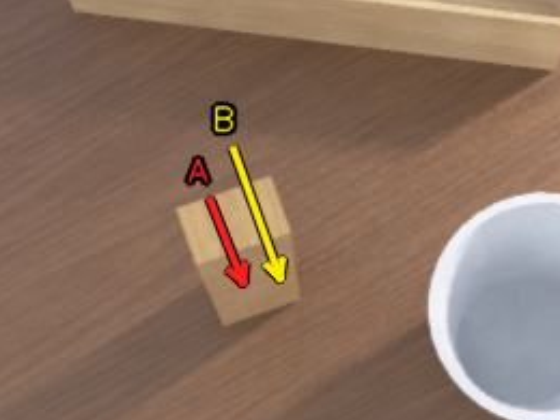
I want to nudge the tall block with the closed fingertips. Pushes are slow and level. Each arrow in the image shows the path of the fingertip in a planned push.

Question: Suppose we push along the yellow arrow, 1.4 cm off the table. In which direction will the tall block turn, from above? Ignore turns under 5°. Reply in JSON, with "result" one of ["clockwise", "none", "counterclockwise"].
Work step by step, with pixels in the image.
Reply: The push goes from (233, 148) to (280, 278).
In the image, it goes mostly down.
The center of mass is at (244, 258). Projected to the push's height, it's at (251, 282).
The push's line passes right of the center of mass.
Pushing down, right of the center of mass, turns it clockwise.
Answer: {"result": "clockwise"}
